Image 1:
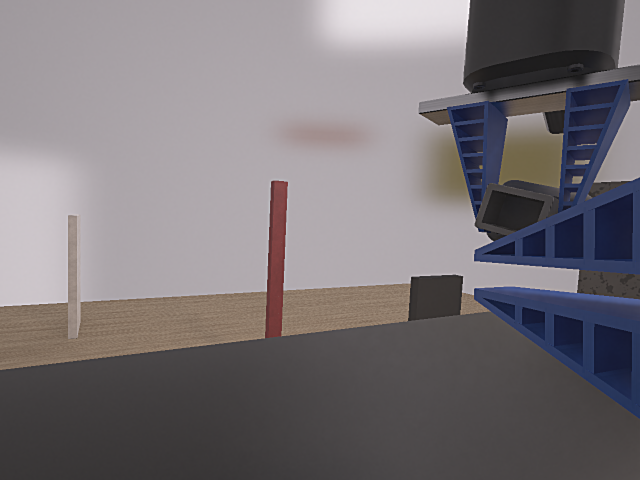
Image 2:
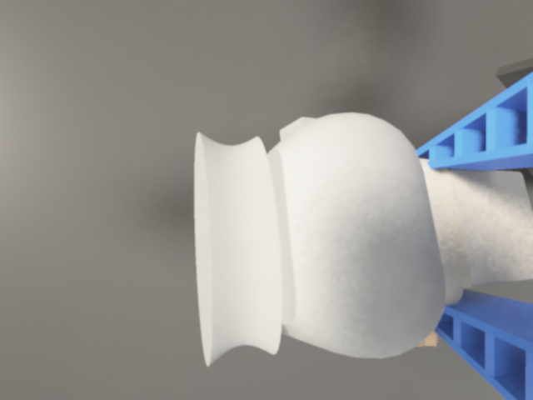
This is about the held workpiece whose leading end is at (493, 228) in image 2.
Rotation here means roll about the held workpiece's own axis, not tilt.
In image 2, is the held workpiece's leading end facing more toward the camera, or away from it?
Away
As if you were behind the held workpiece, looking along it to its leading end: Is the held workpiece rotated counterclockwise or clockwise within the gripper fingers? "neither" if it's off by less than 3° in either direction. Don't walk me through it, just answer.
Counterclockwise
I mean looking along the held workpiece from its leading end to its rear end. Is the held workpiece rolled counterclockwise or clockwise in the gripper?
Clockwise
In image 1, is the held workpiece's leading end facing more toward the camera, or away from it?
Toward
